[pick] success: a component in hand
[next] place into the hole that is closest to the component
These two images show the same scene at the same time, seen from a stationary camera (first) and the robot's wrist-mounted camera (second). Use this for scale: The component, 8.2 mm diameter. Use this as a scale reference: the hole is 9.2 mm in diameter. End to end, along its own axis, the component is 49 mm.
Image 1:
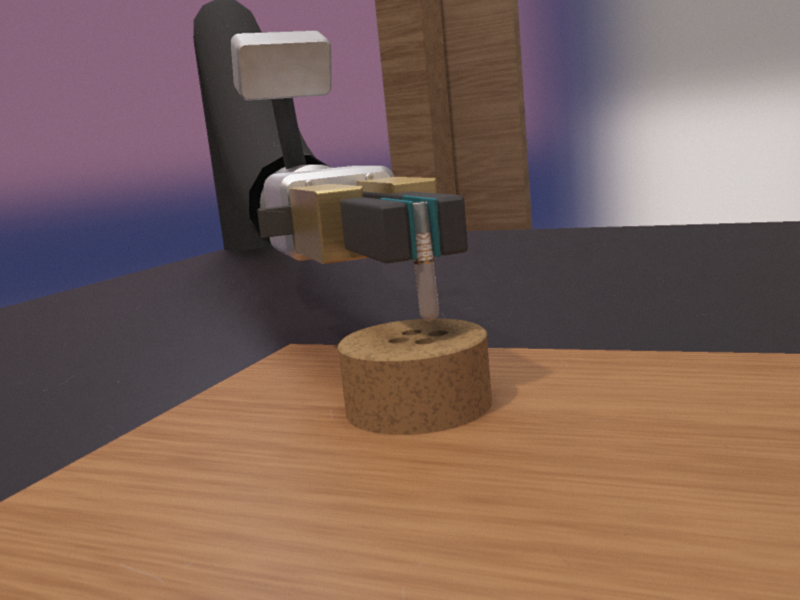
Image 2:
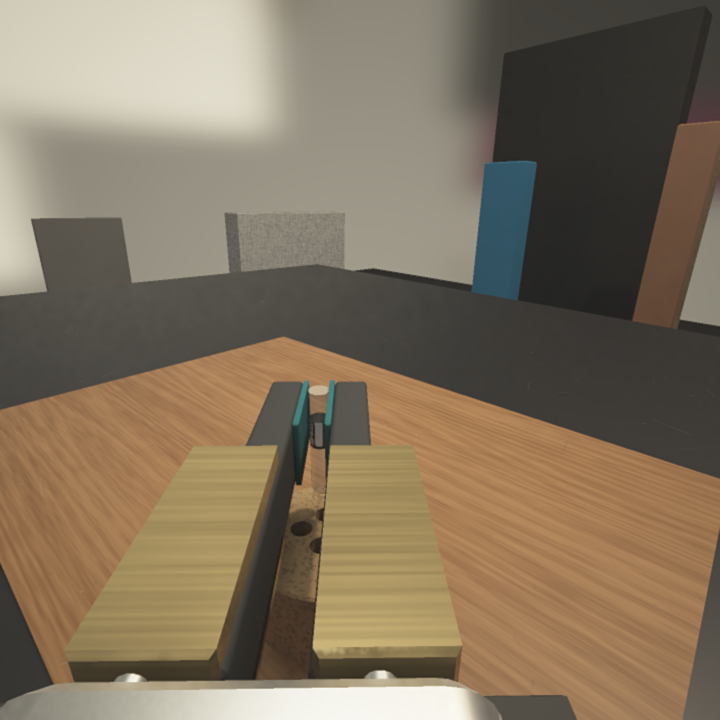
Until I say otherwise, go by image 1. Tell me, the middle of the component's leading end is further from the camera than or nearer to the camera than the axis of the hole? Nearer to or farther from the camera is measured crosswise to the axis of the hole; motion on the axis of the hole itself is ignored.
Nearer

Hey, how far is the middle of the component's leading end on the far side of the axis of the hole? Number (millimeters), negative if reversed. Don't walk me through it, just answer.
-3

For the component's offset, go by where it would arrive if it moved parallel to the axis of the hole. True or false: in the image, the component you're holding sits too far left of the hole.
False

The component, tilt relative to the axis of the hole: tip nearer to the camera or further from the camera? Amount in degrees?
3.6 degrees nearer

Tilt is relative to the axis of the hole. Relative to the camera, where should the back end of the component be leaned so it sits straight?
Toward the camera
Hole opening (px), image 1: (425, 341)
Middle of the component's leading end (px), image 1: (430, 321)
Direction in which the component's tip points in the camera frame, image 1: [0.12, 0.98, 0.15]
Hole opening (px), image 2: (325, 514)
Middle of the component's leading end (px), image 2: (321, 491)
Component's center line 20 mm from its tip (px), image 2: (320, 452)
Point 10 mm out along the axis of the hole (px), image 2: (325, 495)
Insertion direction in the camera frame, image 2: [-0.02, 0.94, 0.34]
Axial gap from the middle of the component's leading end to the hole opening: 9 mm
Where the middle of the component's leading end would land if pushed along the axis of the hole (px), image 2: (321, 509)
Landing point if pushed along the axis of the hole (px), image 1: (432, 342)

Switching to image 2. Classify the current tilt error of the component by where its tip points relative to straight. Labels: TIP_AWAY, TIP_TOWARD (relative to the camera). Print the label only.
TIP_AWAY

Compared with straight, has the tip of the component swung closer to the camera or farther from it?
farther
